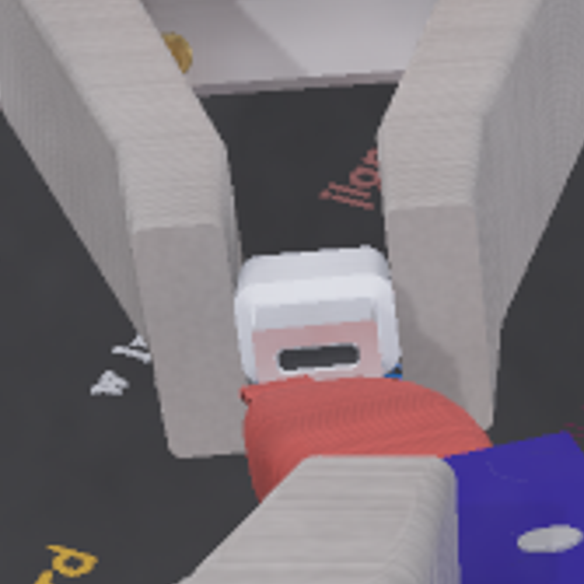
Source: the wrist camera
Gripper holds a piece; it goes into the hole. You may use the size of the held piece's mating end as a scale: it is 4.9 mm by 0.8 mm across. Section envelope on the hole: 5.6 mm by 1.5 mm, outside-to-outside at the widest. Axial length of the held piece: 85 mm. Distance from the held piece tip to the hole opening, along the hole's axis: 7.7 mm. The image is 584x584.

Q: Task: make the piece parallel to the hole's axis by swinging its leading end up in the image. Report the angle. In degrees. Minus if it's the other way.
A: +1
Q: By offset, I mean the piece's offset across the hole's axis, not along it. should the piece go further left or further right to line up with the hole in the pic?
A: further right
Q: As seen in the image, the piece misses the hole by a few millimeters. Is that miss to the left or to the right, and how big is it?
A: To the left, 3.0 mm
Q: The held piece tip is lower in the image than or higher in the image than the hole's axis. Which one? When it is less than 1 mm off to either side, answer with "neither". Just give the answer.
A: neither
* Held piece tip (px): [273, 386]
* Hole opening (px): [318, 358]
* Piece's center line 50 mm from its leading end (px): [487, 566]
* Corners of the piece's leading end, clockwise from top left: [237, 387], [307, 374], [309, 385], [239, 398]
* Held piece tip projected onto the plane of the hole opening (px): [275, 363]
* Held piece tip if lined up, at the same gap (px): [318, 380]
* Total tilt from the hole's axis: 13 degrees
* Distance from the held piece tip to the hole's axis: 3.1 mm
